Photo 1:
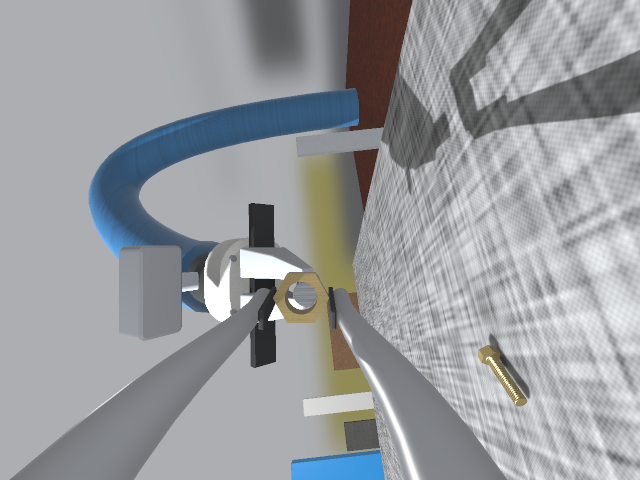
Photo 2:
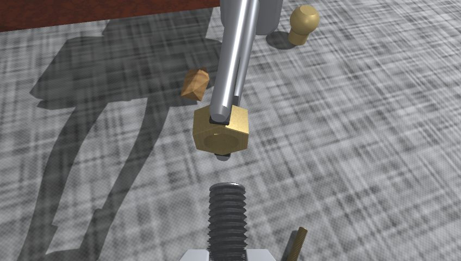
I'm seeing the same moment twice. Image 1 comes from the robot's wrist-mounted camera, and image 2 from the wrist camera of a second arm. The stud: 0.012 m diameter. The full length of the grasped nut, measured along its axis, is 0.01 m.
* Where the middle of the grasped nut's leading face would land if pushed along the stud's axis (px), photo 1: (304, 289)
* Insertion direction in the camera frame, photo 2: [0.00, 0.85, -0.52]
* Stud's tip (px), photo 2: (227, 187)
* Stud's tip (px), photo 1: (304, 294)
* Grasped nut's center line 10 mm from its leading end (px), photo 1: (301, 298)
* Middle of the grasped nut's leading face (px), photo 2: (221, 142)
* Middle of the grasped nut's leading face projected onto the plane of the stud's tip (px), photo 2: (220, 187)

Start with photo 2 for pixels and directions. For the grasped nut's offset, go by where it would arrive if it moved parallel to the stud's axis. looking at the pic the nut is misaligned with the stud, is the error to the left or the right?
to the left

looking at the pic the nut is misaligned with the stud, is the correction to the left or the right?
to the right
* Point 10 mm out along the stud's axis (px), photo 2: (227, 159)
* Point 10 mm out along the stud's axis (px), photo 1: (303, 297)
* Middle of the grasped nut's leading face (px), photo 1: (302, 294)
